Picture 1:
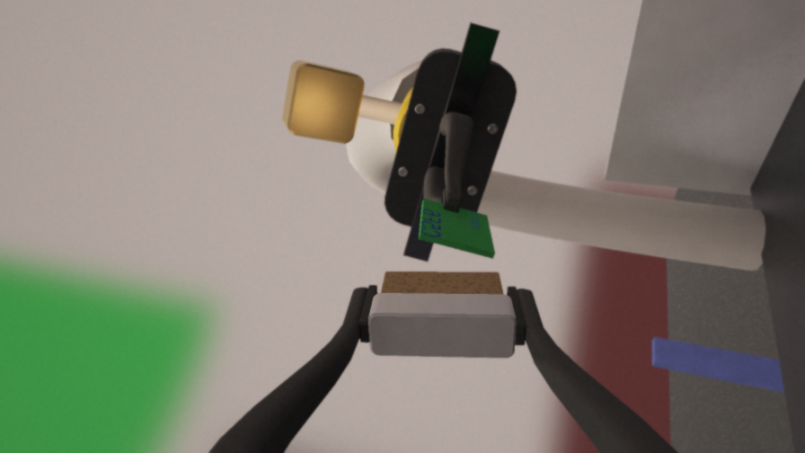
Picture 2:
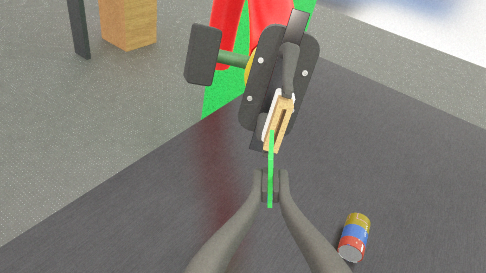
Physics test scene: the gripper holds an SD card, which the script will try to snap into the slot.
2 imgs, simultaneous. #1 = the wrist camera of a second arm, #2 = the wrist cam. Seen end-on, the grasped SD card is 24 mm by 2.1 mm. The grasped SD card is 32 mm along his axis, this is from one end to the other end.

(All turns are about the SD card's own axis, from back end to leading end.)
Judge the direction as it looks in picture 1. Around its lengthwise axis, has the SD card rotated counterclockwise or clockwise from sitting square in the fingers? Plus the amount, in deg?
0°
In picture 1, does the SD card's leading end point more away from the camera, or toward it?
toward
